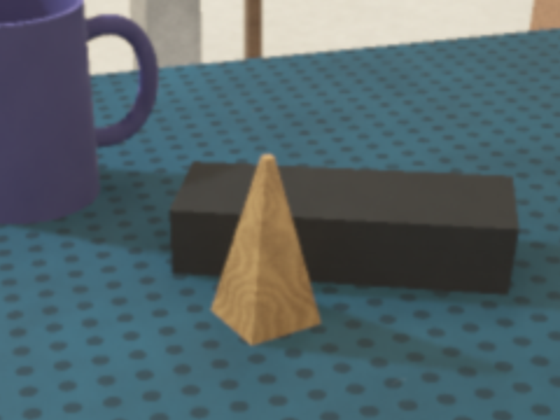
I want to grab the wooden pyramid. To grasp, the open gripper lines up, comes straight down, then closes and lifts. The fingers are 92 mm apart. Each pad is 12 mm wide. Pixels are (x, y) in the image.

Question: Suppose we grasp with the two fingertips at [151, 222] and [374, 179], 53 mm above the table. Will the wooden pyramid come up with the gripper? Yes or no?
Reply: Yes
